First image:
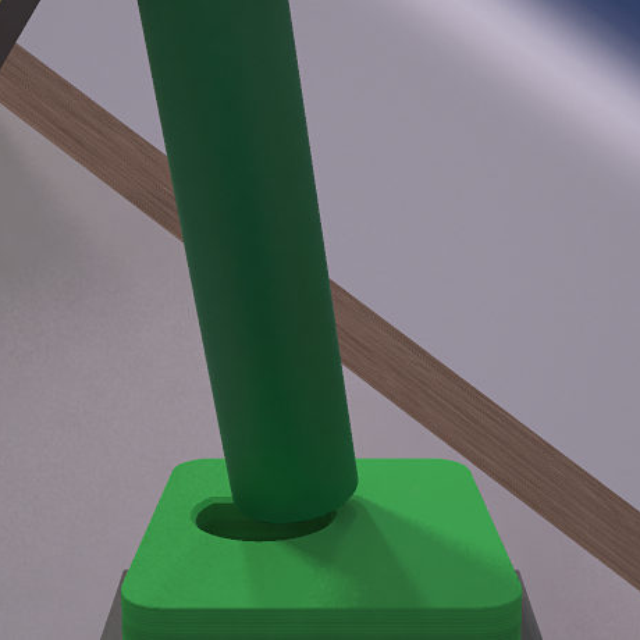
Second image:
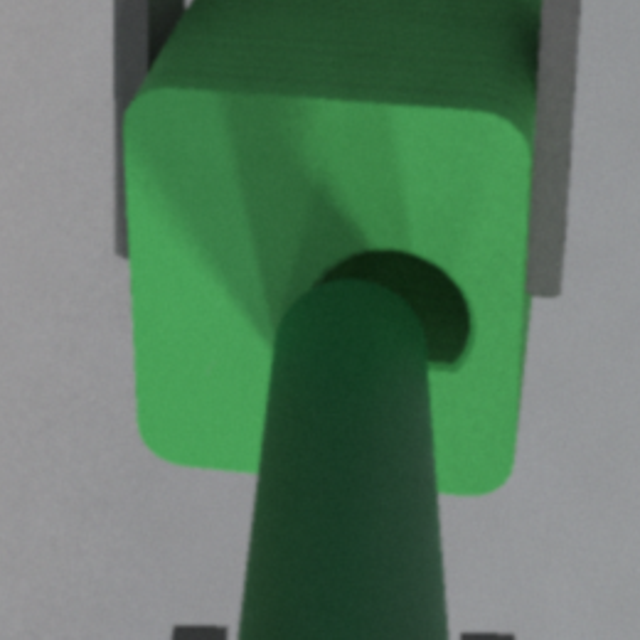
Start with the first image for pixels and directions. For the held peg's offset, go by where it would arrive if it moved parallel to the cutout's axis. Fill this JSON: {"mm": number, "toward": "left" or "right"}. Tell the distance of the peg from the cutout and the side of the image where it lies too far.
{"mm": 3.8, "toward": "right"}

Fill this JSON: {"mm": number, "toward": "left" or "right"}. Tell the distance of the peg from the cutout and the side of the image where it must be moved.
{"mm": 3.8, "toward": "left"}

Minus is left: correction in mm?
-3.8 mm

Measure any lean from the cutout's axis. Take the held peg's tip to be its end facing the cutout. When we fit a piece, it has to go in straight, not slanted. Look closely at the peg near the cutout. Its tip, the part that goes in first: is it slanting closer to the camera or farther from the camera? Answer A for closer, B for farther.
B

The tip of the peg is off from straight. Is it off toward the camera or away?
away

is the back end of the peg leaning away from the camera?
no

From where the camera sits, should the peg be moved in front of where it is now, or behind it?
in front

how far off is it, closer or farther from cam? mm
farther, 2.2 mm

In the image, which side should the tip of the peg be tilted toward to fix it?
Left
